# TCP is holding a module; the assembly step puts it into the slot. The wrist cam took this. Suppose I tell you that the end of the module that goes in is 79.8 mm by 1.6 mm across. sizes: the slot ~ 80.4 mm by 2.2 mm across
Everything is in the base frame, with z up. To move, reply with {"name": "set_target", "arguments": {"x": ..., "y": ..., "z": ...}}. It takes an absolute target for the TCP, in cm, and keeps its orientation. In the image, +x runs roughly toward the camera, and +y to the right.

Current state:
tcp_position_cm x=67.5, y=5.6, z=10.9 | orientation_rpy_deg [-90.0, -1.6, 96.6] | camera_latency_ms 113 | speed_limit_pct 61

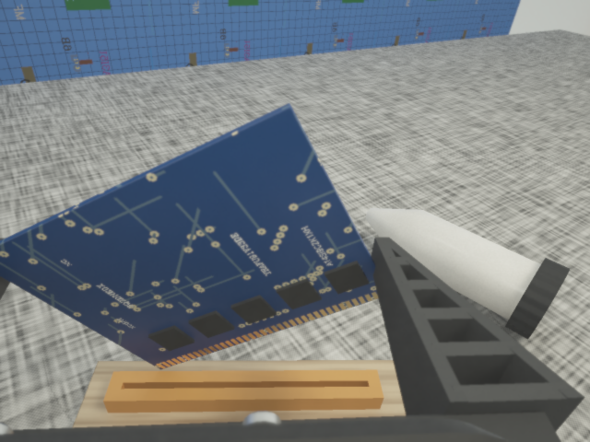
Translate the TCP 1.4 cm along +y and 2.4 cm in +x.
{"name": "set_target", "arguments": {"x": 69.9, "y": 7.0, "z": 10.9}}

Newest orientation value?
[-90.0, -1.6, 96.6]
